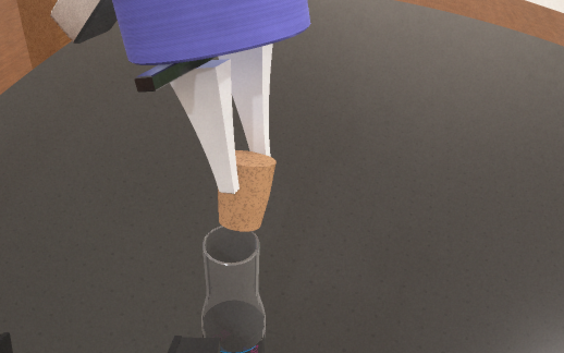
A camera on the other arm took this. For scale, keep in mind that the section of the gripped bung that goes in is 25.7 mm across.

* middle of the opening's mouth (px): [230, 243]
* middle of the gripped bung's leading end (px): [239, 222]
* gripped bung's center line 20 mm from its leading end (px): [244, 185]
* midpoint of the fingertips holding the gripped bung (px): [246, 175]
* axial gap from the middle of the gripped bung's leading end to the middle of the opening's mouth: 7.2 mm
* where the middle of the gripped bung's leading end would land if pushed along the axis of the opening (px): [239, 233]
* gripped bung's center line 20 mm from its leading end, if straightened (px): [239, 191]

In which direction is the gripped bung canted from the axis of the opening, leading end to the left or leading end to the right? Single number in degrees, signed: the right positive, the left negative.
-7

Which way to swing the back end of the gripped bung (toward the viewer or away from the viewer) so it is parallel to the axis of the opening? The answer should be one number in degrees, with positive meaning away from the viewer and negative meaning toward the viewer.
-19

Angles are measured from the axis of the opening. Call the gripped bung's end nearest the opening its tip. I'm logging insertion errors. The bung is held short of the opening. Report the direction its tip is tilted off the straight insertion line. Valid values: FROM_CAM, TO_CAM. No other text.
TO_CAM

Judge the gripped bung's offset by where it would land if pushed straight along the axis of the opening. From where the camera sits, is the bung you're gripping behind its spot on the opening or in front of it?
Behind

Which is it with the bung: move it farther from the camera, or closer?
Move it closer to the camera, 7.6 mm.

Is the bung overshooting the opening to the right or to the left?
right

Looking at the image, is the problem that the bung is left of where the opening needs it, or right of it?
It's right of it.
